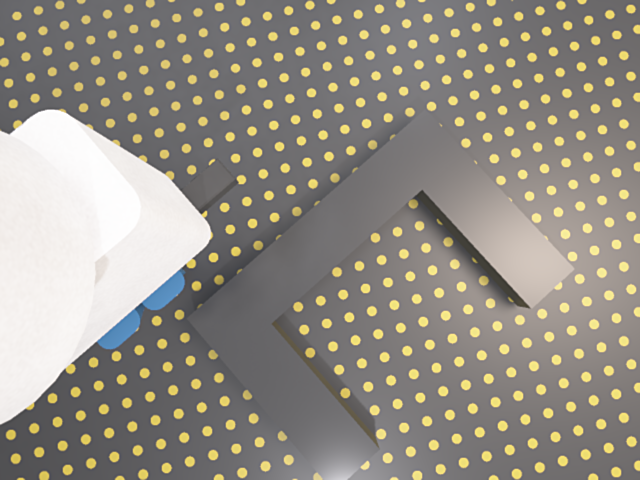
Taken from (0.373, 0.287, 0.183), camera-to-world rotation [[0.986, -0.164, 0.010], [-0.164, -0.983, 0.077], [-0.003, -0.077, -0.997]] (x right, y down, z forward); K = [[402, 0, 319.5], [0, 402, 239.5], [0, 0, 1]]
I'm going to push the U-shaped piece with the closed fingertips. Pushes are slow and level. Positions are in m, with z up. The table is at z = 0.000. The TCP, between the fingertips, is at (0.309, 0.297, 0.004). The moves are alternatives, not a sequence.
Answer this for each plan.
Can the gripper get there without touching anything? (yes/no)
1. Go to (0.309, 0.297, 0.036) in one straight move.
yes
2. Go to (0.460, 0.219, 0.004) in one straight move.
no
